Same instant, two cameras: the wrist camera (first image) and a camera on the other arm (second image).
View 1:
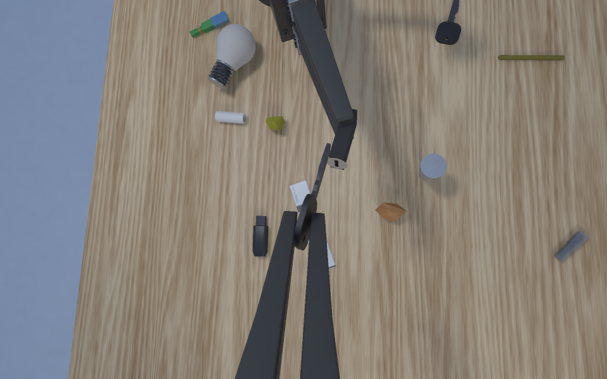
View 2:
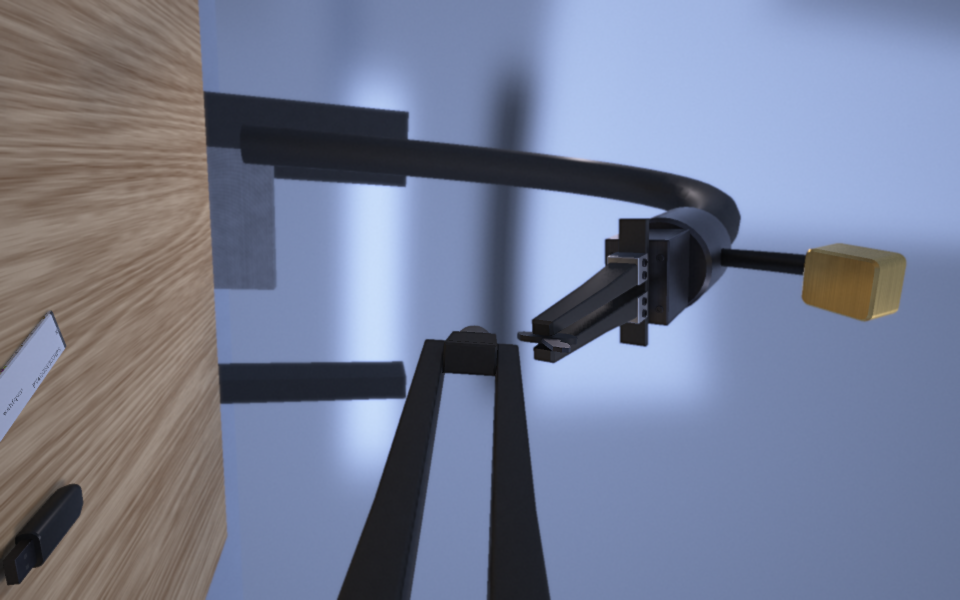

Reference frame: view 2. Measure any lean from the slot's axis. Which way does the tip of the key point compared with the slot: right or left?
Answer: Right

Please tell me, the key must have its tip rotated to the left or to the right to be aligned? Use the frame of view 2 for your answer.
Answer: To the left.

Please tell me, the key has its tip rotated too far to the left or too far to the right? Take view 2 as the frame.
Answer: Too far to the right.

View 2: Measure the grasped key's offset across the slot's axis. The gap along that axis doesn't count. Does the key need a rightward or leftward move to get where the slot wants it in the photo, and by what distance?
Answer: Leftward, 35.4 mm

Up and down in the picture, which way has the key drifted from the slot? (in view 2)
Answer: Down
